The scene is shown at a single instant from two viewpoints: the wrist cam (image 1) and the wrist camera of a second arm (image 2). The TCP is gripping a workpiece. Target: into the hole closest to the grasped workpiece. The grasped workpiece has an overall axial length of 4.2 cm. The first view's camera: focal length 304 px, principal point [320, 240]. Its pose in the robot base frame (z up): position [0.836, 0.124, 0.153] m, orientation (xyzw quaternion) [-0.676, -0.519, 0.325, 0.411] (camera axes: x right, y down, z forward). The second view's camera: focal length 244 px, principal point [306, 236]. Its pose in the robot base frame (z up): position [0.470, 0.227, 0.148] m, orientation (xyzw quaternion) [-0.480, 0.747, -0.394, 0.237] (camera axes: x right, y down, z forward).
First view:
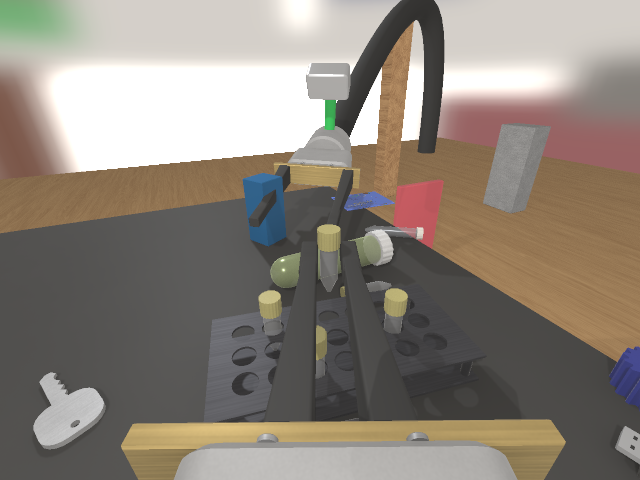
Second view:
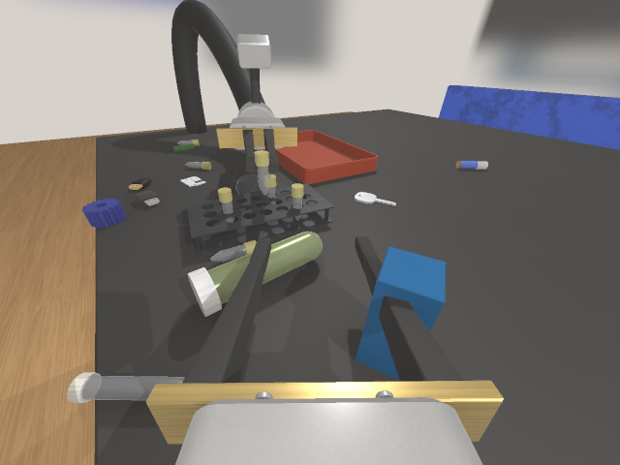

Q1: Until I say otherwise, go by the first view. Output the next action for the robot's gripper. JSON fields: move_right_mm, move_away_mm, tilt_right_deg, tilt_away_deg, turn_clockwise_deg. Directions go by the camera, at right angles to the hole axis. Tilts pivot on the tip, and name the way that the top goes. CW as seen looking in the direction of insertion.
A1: {"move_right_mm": 0.0, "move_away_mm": -0.8, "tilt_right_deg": 0, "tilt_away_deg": 0, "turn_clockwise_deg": 0}
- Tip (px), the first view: [328, 290]
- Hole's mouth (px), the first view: [328, 317]
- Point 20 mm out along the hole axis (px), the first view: [328, 291]
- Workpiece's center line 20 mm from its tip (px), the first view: [328, 262]
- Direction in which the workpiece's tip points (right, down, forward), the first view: [0.01, 0.89, 0.45]
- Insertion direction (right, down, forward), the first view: [0.01, 0.89, 0.45]
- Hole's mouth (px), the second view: [266, 212]
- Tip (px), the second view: [264, 194]
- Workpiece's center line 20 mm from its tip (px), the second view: [263, 175]
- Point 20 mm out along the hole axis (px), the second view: [264, 194]
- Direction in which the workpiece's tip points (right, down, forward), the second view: [-0.02, 0.82, 0.58]
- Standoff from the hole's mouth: 20 mm
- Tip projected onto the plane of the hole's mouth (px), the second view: [266, 212]
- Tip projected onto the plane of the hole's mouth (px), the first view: [328, 316]
